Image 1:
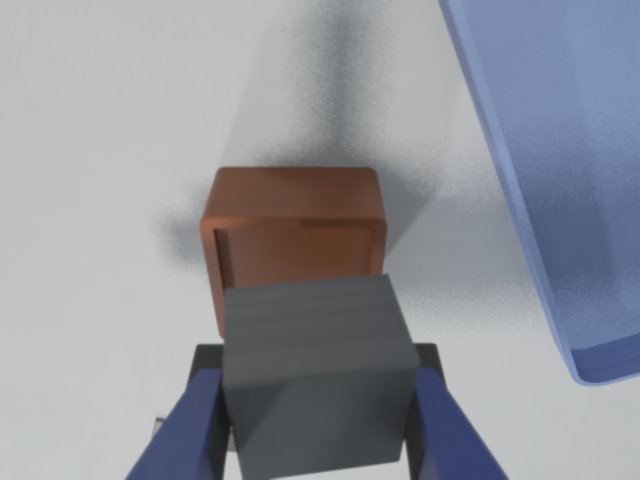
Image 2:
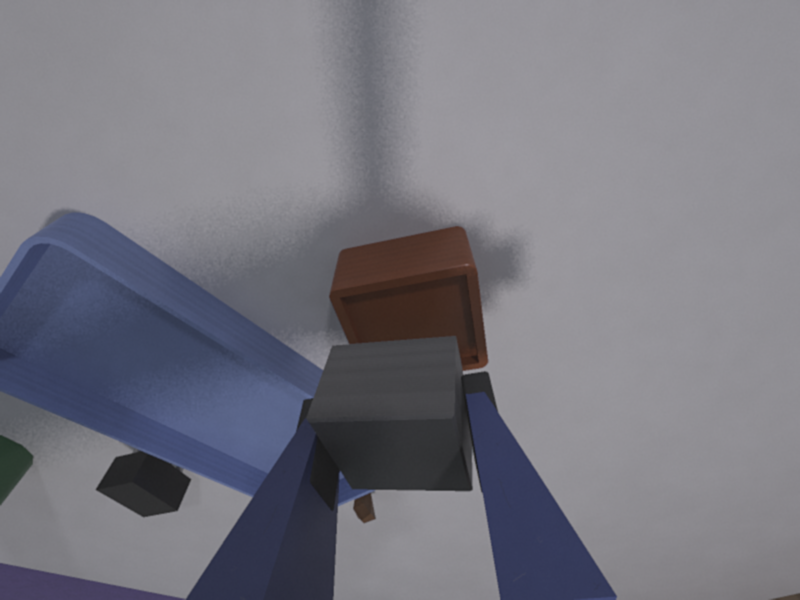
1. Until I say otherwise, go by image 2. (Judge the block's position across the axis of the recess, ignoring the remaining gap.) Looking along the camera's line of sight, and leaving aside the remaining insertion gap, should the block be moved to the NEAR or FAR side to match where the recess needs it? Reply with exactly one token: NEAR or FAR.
NEAR
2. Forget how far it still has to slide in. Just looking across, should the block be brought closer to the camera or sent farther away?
closer
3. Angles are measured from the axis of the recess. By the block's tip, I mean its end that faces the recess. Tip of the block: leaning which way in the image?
Right
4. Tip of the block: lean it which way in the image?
Left
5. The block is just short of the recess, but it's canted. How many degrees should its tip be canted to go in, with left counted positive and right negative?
+7.3°
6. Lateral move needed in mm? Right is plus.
3.7 mm
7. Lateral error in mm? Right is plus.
-3.7 mm
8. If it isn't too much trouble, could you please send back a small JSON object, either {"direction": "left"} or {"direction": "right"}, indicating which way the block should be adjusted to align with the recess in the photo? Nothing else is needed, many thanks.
{"direction": "right"}
